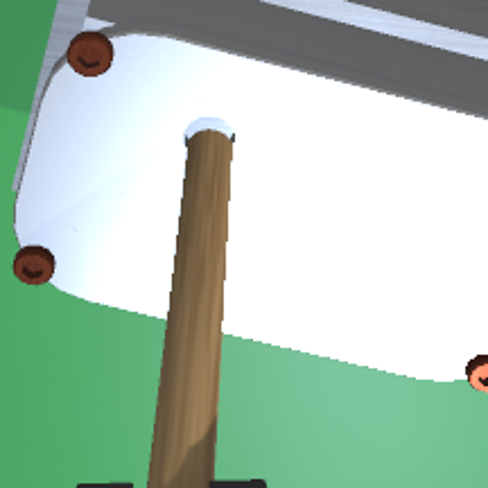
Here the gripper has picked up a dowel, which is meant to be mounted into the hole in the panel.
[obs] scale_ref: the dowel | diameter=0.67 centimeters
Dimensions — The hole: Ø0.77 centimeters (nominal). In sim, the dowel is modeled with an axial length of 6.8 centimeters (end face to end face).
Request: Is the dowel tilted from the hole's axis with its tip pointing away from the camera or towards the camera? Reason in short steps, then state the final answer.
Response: If it were straight, the dowel would be seen about 31° from end-on
It's seen about 39° from end-on
Its rear end leans 39 - 31 = 8° away from the camera, so its tip points towards the camera
Final answer: Towards
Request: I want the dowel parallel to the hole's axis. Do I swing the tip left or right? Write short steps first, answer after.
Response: Tip at (210, 145)
50 mm back along its center line: (183, 452)
If it were straight, that would be at (214, 408)
The difference has a component of 32.2 px left
At about 9.82 px/mm, that's 32.2 / 9.82 = 3.3 mm
Its rear end leans asin(3.3 / 50) = 4° that way, so its tip points right
Final answer: Left
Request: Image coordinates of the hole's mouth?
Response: (209, 138)
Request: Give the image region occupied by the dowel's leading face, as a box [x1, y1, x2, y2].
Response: [191, 129, 229, 160]
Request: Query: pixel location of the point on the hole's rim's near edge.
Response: (208, 115)
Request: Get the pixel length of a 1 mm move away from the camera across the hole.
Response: 5.8
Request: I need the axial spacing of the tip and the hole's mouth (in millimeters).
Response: 1.9 mm
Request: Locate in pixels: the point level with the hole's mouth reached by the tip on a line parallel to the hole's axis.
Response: (210, 138)
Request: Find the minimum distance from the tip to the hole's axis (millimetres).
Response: 0.1 mm
